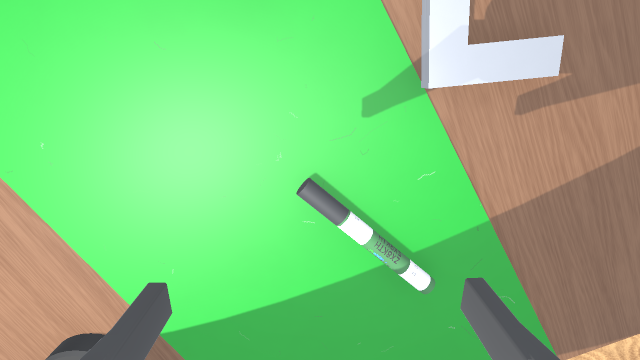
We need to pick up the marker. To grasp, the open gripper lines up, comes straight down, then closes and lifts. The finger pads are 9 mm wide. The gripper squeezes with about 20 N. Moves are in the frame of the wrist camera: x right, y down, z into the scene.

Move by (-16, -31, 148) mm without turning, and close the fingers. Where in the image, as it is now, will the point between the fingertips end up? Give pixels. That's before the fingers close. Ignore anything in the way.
(297, 184)

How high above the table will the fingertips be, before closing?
5 mm

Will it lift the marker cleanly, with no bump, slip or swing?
No
